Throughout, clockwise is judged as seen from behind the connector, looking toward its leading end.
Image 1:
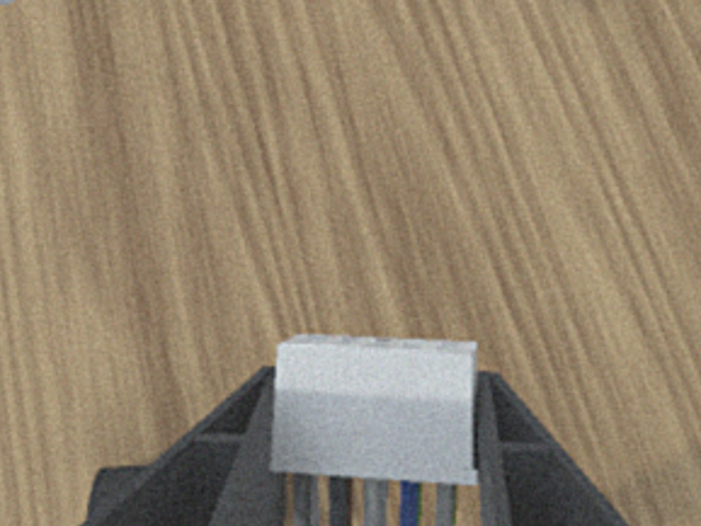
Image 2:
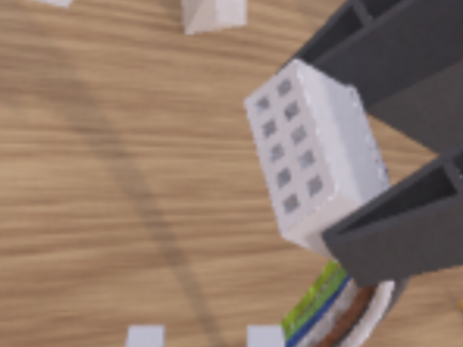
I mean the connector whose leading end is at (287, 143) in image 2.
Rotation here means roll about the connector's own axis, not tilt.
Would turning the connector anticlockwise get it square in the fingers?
No
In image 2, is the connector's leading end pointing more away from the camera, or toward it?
Toward
